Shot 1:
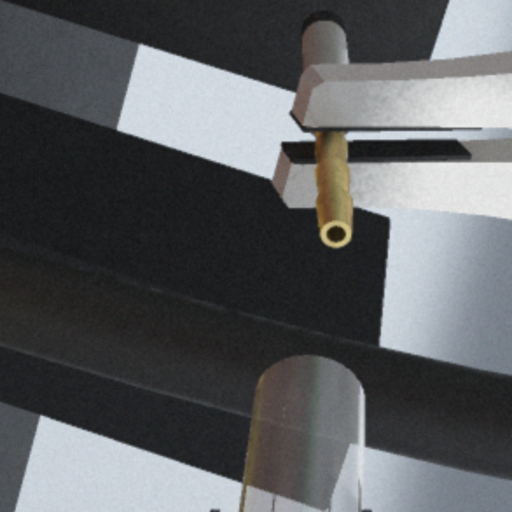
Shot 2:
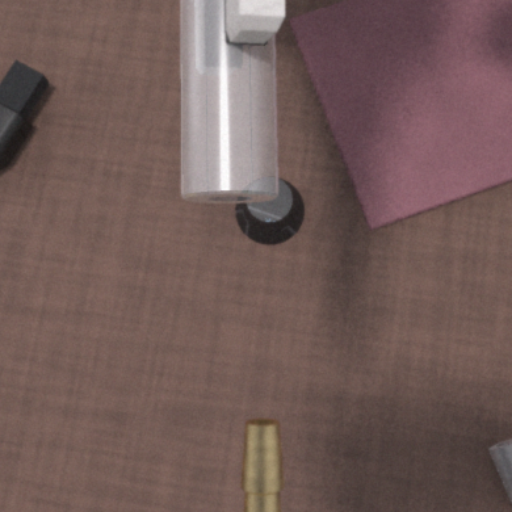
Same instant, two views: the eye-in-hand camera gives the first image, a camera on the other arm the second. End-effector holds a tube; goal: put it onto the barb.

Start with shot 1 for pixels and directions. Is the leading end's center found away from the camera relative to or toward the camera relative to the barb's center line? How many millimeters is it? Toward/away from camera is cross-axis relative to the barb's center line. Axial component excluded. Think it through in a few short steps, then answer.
Shot 1: leading end at [309, 397], barb at [336, 234]
Shot 2: leading end at [230, 198], barb at [262, 422]
Let g be the gap along the axis, d the offset away from shot 1's camera, and s the offset to the right in shot 1
s ≈ -3.3 mm
In shot 1 it looks 14.5 mm out along the axis: 0.56 g + 0.83 d + 0.02 s = 14.5
In shot 2 it looks 22.2 mm out along the axis: 0.98 g - 0.06 d - 0.21 s = 22.2
Solving: g = 22.1 mm, d = 2.6 mm
=> away, 2.6 mm

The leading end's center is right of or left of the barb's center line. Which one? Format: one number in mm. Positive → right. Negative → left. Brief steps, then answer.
Leading end at [309, 397], barb at [336, 234]
Gap along the axis ≈ 22.2 mm
Pushed straight on, it lands at [307, 254]
Its miss has a component of 29.6 px left
Scale that way ≈ 9.06 px/mm
Offset = 29.6 / 9.06 = 3.3 mm
=> -3.3

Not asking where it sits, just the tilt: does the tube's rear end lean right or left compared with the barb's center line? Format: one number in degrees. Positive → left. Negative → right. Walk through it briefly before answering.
Leading end at [309, 397]
10 mm back along its center line: [303, 481]
If it were straight, that would be at [311, 481]
The difference has a component of 7.9 px left
At about 11.95 px/mm, that's 7.9 / 11.95 = 0.7 mm
Its rear end leans asin(0.7 / 10) = 4° that way, so its leading end points right
=> +4
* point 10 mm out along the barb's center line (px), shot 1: [339, 290]
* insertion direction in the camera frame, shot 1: [0.00, -0.36, 0.93]
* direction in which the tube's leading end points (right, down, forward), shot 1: [0.06, -0.37, 0.93]
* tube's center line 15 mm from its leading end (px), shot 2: [228, 58]
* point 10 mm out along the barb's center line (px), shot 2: [262, 320]
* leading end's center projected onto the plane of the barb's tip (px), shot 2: [229, 416]
